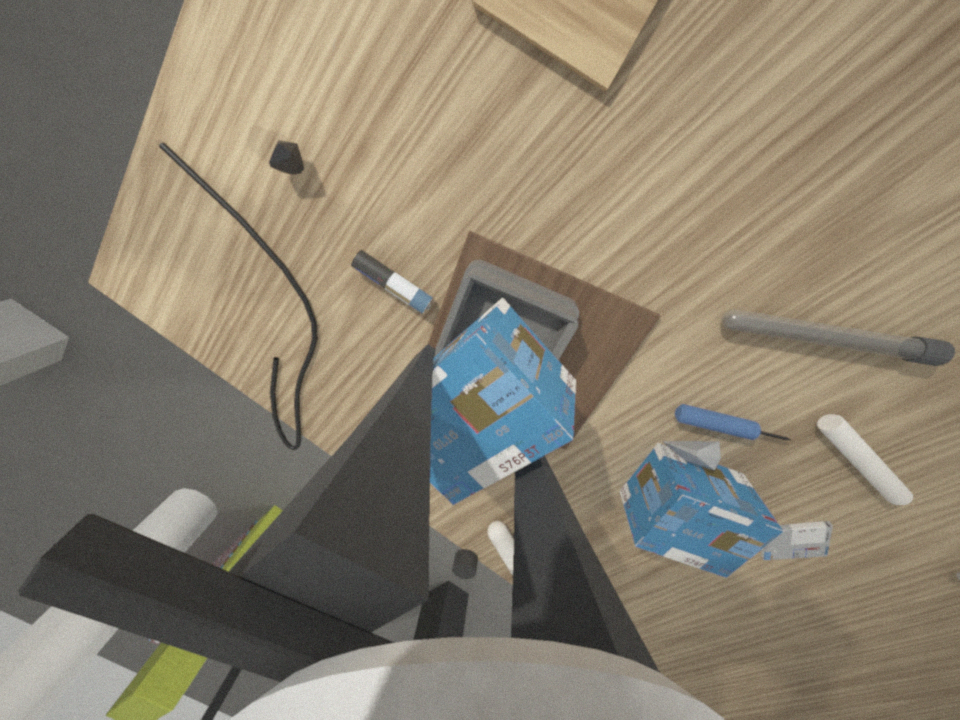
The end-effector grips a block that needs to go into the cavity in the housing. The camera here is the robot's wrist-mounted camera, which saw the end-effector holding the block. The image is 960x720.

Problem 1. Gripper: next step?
Swing the block's rear end 8° right, pivoting on its leading end. Roll it 24° counterclockwise, as seen from its rear end. Move the block 1.3 mm right. Then slide it straight in.
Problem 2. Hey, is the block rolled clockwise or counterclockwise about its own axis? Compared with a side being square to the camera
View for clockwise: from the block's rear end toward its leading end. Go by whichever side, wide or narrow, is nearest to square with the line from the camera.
Clockwise
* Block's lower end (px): [489, 377]
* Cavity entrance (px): [496, 357]
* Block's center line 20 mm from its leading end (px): [478, 400]
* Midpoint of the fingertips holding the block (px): [477, 394]
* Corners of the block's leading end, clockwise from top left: [414, 374], [502, 297], [575, 380], [479, 441]
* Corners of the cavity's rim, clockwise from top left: [473, 283], [569, 324], [515, 418], [432, 385]
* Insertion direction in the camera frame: [0.12, -0.47, 0.88]
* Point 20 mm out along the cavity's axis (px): [492, 377]
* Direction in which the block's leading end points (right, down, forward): [0.26, -0.42, 0.87]
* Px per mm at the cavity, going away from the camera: 1.8
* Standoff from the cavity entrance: 21.0 mm
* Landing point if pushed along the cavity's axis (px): [493, 356]
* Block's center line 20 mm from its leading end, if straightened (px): [485, 402]
